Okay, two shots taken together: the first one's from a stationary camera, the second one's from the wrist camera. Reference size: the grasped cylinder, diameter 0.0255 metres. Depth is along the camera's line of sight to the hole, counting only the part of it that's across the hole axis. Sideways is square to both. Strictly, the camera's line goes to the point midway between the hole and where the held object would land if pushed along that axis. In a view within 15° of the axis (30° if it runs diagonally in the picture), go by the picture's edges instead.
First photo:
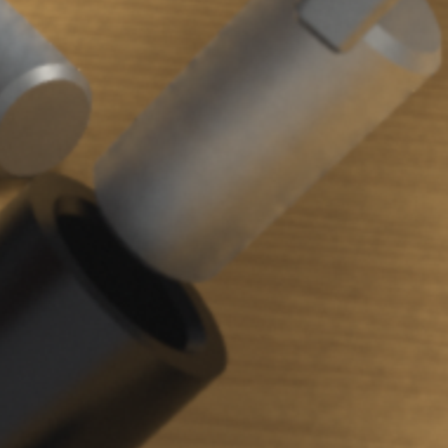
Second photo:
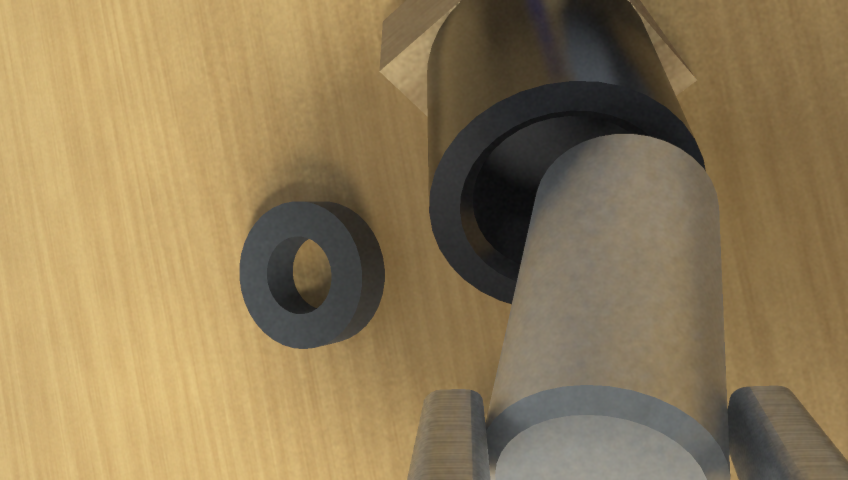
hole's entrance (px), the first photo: (131, 273)
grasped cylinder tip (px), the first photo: (150, 223)
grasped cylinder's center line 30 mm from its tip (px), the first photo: (279, 96)
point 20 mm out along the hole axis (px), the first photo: (223, 184)
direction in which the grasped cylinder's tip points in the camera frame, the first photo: [-0.61, 0.52, 0.60]
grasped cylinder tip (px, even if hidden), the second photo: (625, 204)
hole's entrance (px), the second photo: (567, 205)
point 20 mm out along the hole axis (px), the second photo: (585, 290)
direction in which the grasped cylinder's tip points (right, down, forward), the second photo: [0.21, -0.59, 0.78]
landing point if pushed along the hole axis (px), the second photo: (619, 184)
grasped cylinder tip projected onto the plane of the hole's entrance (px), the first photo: (126, 246)
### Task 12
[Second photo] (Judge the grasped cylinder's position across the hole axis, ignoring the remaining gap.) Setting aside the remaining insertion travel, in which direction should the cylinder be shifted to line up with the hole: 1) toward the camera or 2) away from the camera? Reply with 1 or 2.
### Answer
2
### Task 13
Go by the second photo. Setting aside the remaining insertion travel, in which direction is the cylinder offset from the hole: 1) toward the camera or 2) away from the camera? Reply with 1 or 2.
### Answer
1
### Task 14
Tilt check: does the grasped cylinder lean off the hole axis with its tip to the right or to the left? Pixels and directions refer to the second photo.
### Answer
right
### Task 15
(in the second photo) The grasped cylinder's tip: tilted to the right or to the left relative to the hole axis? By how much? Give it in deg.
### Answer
right, 12 deg
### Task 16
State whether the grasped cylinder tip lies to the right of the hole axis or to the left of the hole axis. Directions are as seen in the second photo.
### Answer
right
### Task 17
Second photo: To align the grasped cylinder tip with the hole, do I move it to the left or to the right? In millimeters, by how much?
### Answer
left, 8.2 mm
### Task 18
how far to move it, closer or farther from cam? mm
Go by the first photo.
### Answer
closer, 7.6 mm
